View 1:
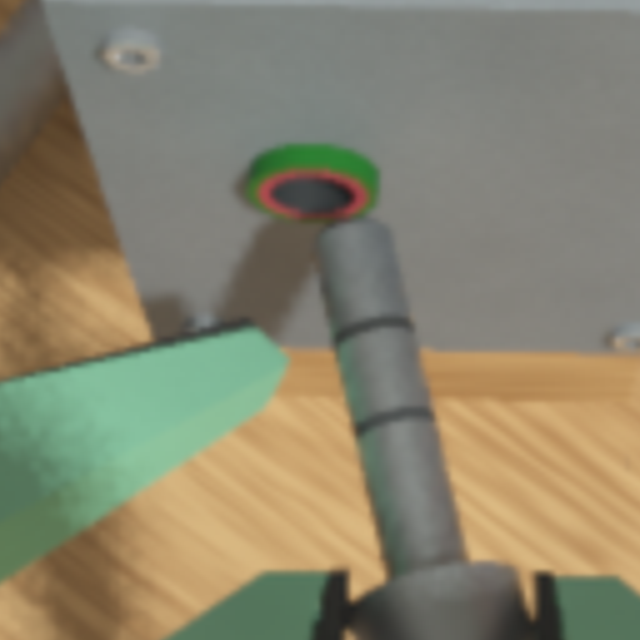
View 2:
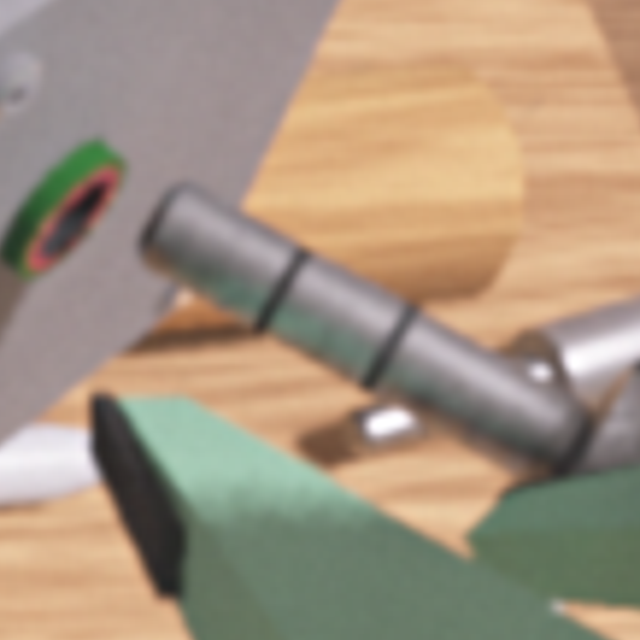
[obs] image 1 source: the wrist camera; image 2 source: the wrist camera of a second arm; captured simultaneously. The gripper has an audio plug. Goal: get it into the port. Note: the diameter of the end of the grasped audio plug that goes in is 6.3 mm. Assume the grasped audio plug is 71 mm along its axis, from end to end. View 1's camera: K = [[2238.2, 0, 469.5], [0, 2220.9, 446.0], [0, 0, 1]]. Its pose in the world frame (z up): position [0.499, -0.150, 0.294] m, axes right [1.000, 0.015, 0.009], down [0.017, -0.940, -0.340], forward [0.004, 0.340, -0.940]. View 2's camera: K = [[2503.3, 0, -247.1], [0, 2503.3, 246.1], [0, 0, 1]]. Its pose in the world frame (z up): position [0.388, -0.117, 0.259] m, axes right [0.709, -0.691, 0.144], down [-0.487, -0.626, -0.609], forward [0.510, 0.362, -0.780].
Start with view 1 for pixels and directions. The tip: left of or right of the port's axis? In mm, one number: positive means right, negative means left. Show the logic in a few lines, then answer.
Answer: Tip at (348, 229), port at (313, 195)
Gap along the axis ≈ 3.8 mm
Pushed straight in, it lands at (350, 185)
Its miss has a component of 36.6 px right
Scale that way ≈ 12.84 px/mm
Offset = 36.6 / 12.84 = 2.9 mm
So: 2.9

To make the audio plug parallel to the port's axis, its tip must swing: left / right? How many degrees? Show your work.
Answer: Tip at (348, 229)
30 mm back along its center line: (433, 592)
If it were straight, that would be at (334, 601)
The difference has a component of 98.2 px right
At about 13.77 px/mm, that's 98.2 / 13.77 = 7.1 mm
Its back end leans asin(7.1 / 30) = 14° that way, so its tip points left
So: 14 deg right

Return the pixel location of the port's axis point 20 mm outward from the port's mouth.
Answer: (302, 432)

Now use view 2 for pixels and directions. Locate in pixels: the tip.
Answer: (153, 216)

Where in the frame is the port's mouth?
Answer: (74, 219)

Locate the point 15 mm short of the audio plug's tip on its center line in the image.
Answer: (360, 333)

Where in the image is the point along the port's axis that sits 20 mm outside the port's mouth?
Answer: (310, 419)

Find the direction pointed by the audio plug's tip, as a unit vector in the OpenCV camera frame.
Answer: [-0.84, -0.50, 0.23]

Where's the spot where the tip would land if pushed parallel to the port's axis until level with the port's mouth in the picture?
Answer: (110, 180)

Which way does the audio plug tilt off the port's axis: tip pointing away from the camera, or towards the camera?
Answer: towards

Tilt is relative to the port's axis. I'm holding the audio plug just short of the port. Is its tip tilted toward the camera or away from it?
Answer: Toward the camera.

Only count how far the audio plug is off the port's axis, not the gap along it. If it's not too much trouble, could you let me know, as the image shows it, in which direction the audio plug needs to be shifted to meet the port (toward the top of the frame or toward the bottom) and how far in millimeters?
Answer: Toward the bottom of the frame, 3.5 mm

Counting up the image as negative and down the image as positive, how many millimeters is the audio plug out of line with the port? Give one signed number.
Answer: -3.5 mm
